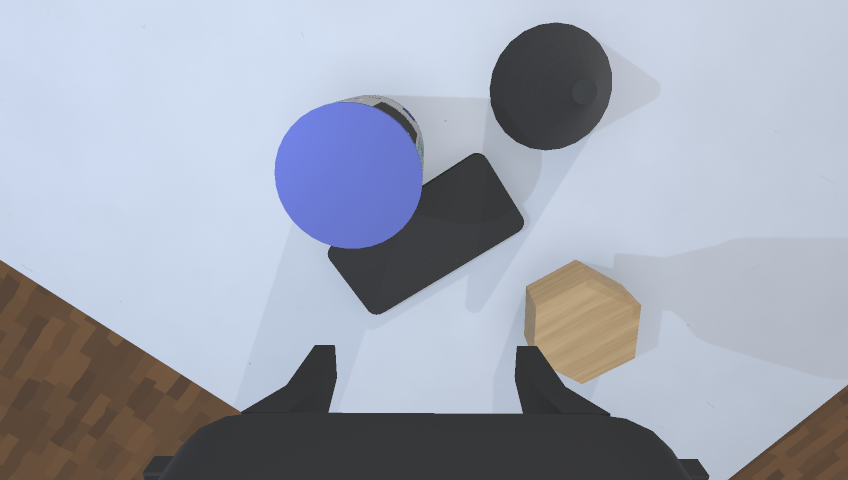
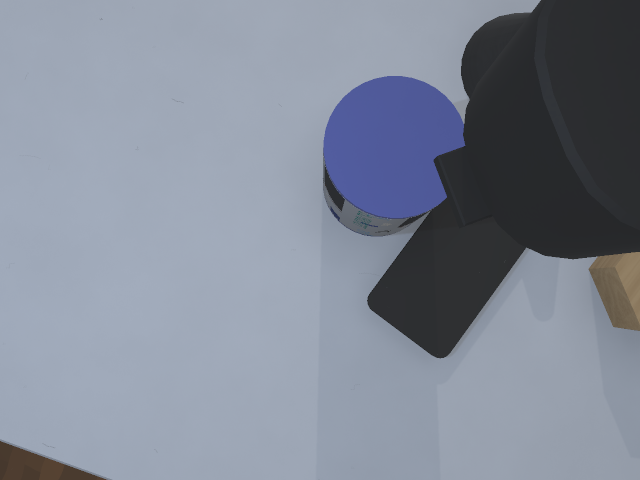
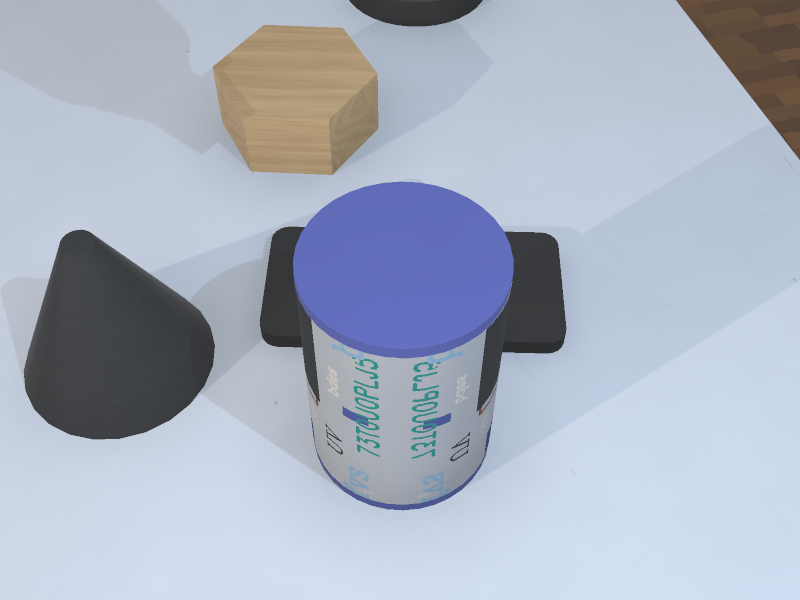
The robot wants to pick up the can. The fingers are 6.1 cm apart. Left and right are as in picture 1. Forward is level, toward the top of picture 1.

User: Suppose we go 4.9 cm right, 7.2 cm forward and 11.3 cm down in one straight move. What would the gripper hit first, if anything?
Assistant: Nothing
